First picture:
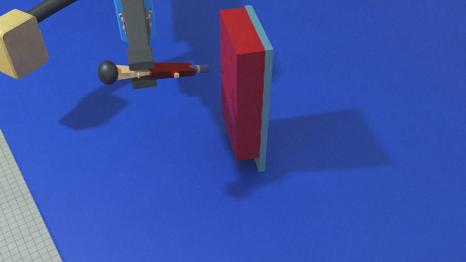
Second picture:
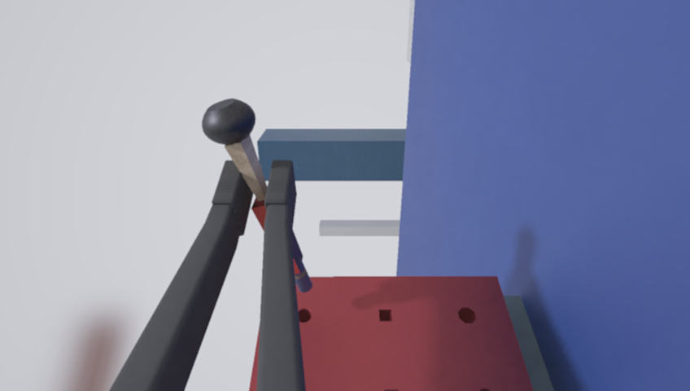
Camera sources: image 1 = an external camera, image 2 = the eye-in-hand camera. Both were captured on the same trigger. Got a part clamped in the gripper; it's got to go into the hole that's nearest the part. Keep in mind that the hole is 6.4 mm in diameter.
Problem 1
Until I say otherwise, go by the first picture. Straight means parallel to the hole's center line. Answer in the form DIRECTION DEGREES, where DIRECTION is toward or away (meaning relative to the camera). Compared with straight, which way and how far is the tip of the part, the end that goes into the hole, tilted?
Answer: away 19

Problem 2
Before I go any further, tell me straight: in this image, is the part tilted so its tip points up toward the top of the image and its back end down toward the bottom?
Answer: No

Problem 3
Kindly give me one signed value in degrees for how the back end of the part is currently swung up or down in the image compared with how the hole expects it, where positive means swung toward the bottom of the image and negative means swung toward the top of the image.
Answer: -5°

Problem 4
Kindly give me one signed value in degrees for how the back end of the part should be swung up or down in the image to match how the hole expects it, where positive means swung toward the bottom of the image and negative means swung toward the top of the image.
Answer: +5°

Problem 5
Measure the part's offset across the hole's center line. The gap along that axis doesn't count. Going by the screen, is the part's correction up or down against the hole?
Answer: The correction is up on the screen.

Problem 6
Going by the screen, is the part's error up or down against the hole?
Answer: The error is down on the screen.

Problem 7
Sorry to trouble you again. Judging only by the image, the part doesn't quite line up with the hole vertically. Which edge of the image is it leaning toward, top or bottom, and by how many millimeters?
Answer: Bottom, 4 mm

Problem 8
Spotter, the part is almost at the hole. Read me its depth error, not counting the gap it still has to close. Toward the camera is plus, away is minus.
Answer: +2 mm
